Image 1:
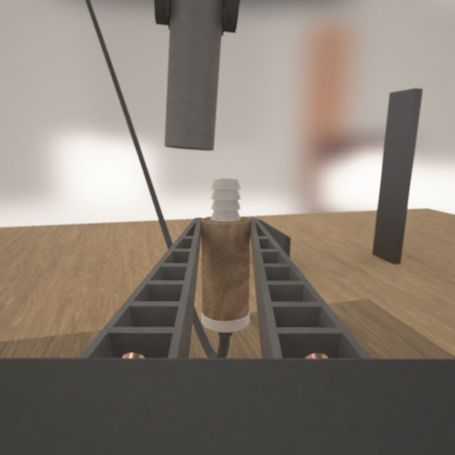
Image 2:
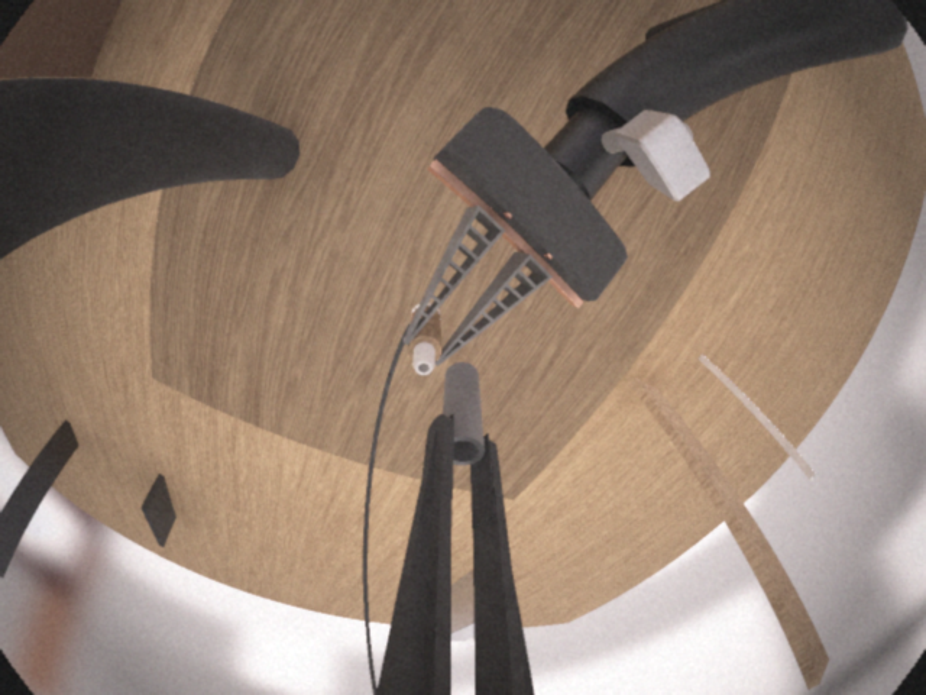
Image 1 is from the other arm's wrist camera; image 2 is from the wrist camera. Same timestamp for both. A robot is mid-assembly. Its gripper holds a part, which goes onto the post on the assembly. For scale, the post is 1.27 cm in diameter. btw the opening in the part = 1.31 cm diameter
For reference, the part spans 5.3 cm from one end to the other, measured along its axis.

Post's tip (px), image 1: [225, 179]
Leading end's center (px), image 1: [189, 148]
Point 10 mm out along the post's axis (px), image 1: [226, 154]
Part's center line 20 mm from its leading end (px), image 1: [192, 91]
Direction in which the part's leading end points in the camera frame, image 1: [-0.07, 0.98, 0.16]
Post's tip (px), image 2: [423, 368]
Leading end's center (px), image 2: [461, 376]
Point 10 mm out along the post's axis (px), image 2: [423, 379]
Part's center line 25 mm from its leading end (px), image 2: [462, 407]
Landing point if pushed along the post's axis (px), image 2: [460, 363]
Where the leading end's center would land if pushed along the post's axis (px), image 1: [189, 181]
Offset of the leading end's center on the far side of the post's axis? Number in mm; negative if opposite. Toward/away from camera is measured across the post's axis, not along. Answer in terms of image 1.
-15.1
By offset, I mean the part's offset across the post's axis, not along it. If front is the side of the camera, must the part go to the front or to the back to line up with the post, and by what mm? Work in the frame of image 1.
To the back, 15.1 mm.
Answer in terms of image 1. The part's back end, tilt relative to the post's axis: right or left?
Right
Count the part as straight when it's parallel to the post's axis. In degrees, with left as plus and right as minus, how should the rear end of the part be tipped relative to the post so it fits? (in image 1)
+4°
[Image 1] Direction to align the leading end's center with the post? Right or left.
Right
